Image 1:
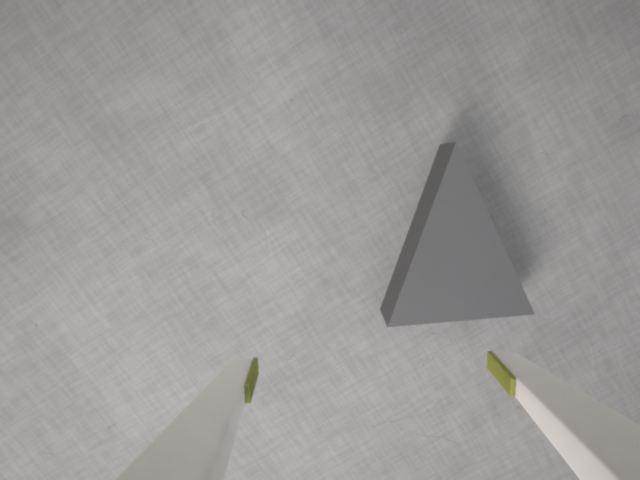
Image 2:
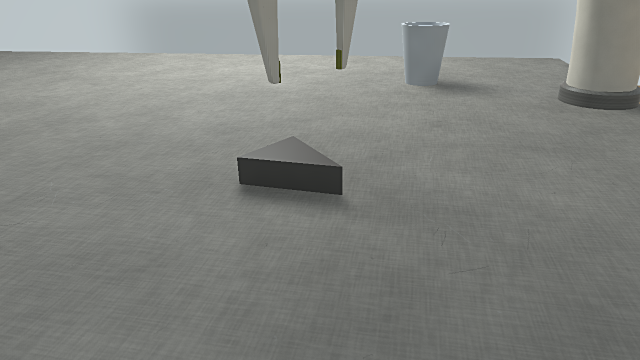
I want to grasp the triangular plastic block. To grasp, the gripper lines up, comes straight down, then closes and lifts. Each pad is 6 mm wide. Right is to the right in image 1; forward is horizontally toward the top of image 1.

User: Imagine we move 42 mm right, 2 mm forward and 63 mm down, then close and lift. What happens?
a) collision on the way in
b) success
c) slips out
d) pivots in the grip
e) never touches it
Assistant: b

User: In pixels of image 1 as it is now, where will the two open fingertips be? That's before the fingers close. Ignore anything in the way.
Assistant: (370, 296) and (524, 291)
